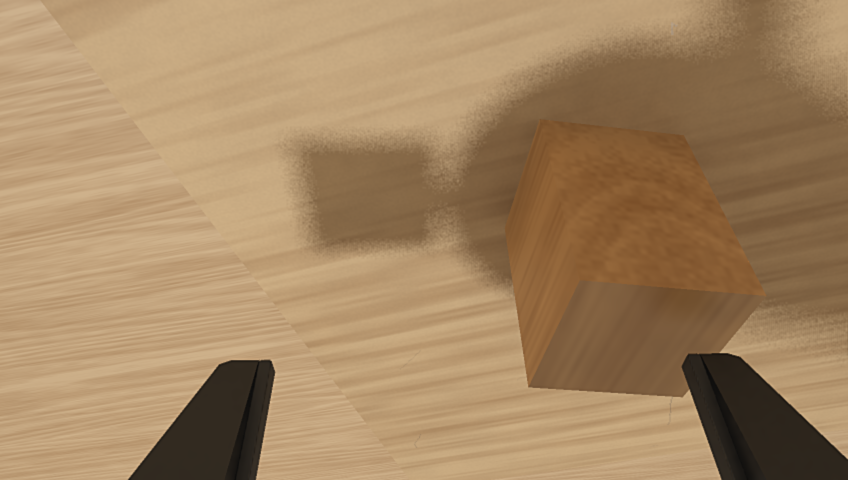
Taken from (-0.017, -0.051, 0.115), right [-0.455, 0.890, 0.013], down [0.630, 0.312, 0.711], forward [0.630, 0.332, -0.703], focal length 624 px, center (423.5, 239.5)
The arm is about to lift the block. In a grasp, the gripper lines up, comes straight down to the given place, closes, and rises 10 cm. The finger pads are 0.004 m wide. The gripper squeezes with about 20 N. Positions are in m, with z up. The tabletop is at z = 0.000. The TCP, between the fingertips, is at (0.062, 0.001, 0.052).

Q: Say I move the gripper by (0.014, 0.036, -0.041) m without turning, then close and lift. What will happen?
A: A finger catches its edge, and pushes it aside.
